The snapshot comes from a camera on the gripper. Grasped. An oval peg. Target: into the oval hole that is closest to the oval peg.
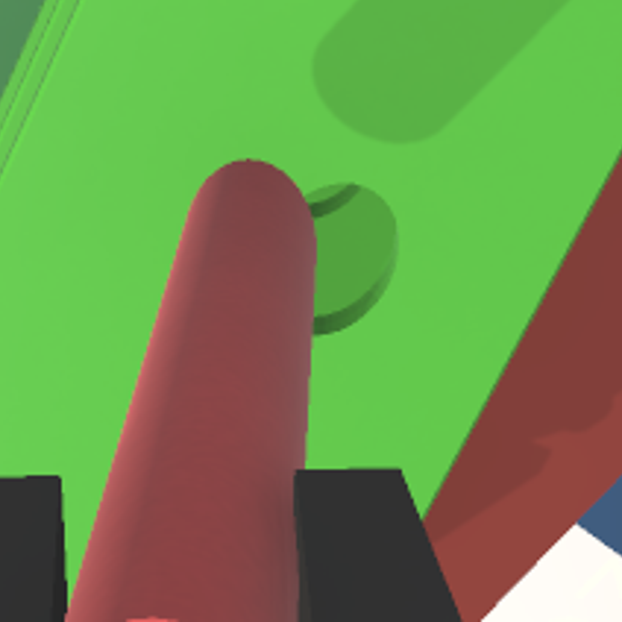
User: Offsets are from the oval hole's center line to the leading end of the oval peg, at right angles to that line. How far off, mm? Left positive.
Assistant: 6.3 mm

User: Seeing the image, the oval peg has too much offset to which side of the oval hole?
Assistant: The left

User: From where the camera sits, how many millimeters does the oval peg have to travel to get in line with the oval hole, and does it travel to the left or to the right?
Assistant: 6.3 mm, to the right

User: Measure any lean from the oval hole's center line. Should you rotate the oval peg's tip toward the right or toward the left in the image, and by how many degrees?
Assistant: Toward the left, 3°

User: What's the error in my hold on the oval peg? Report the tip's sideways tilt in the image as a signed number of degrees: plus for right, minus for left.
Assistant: 3°

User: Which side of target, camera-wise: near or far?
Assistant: Near.

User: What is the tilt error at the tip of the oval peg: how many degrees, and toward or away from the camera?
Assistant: 12° away from the camera

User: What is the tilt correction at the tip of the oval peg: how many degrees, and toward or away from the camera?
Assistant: 12° toward the camera

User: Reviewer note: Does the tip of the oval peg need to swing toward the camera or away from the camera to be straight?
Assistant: The tip needs to swing 12° toward the camera.

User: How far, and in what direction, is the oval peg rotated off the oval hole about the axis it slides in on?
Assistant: 25 degrees counterclockwise
